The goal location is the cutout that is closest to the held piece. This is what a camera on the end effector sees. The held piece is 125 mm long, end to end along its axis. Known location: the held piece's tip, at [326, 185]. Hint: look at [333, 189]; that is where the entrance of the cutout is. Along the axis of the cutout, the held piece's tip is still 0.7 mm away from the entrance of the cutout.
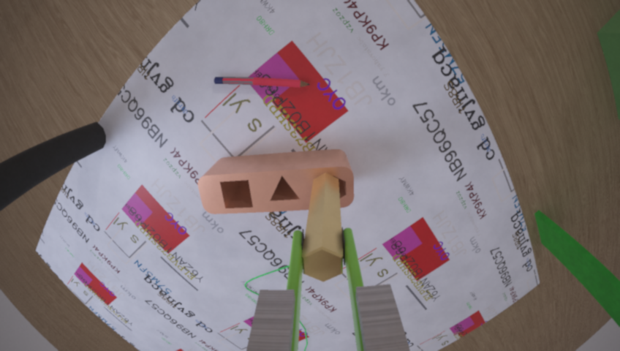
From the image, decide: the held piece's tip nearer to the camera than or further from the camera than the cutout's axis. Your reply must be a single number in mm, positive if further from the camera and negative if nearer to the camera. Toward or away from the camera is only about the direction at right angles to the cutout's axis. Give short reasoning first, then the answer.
Tip at [326, 185], cutout at [333, 189]
Gap along the axis ≈ 0.7 mm
Pushed straight in, it lands at [326, 185]
Its miss has a component of 4.7 px nearer to the camera
Scale that way ≈ 0.91 px/mm
Offset = 4.7 / 0.91 = 5.2 mm
So: -5.2

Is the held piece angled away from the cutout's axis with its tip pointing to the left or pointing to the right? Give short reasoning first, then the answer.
Tip at [326, 185]
50 mm back along its center line: [325, 208]
If it were straight, that would be at [328, 208]
The difference has a component of 3.1 px to the left
At about 1.2 px/mm, that's 3.1 / 1.2 = 2.6 mm
Its rear end leans asin(2.6 / 50) = 3° that way, so its tip points to the right
So: Right

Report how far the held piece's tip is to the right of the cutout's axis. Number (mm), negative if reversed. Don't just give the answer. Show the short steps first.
Tip at [326, 185], cutout at [333, 189]
Gap along the axis ≈ 0.7 mm
Pushed straight in, it lands at [326, 185]
Its miss has a component of 6.9 px to the left
Scale that way ≈ 1.0 px/mm
Offset = 6.9 / 1.0 = 6.9 mm
So: -6.9

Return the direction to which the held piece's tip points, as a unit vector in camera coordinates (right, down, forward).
[0.07, -0.36, 0.93]

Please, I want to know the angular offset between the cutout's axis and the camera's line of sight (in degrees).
24°

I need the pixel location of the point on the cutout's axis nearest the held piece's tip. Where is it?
[333, 189]
